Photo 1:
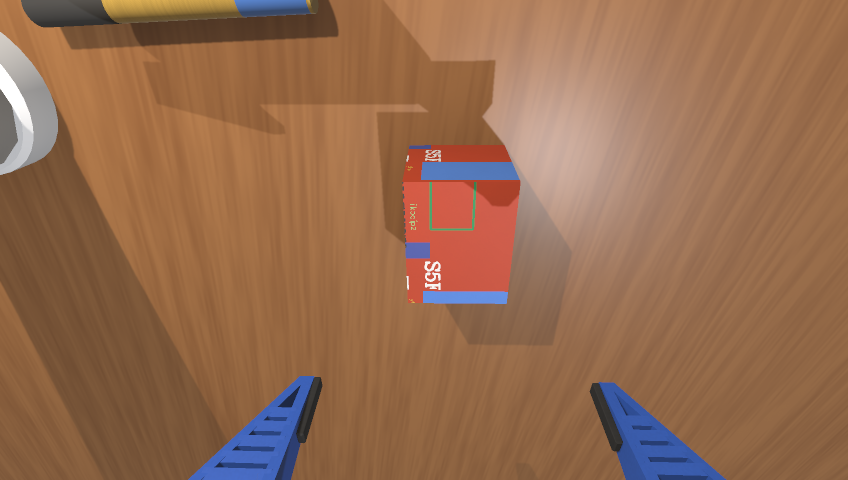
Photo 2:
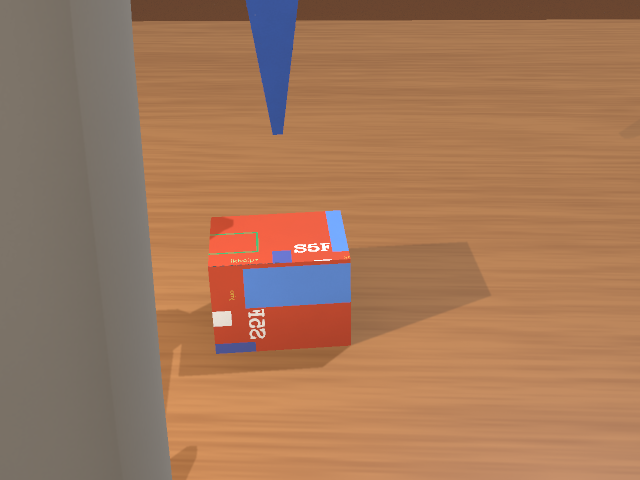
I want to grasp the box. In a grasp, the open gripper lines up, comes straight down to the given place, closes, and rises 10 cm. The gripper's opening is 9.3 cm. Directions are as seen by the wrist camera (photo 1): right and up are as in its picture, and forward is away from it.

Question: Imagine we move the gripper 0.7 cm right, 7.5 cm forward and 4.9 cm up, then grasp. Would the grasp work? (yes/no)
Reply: yes
